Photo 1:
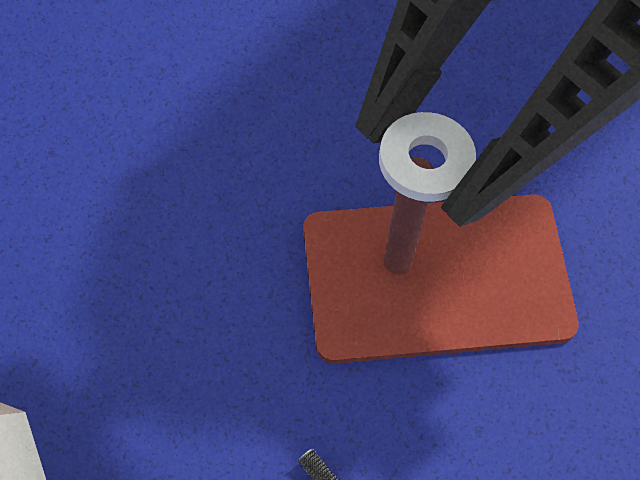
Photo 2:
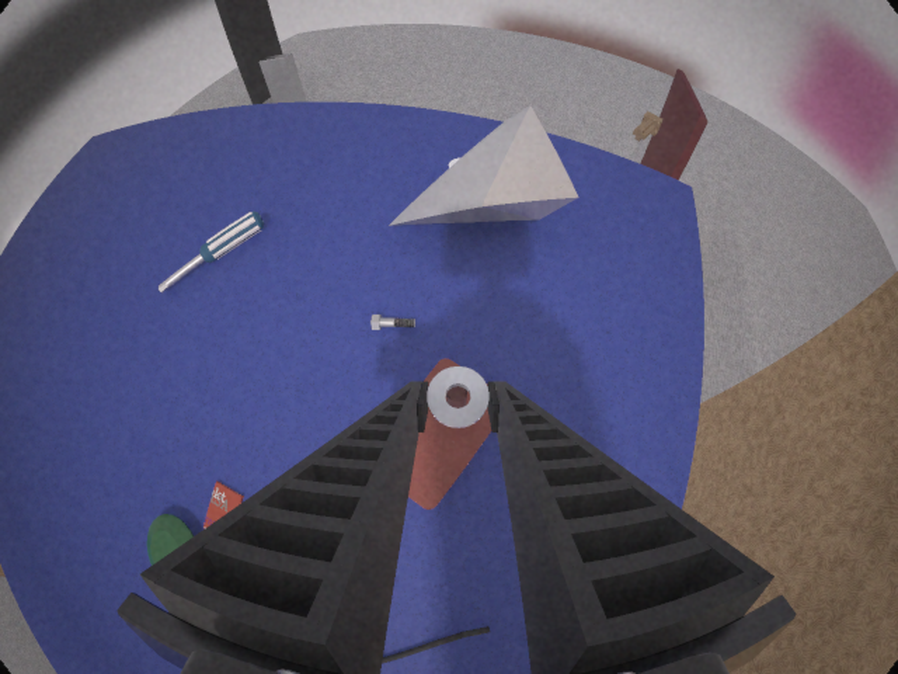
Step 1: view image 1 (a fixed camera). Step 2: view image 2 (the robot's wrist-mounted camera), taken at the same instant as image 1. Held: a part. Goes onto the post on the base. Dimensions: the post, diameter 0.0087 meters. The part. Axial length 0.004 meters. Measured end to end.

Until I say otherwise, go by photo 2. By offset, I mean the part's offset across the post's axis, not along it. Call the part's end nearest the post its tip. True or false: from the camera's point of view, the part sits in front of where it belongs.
True
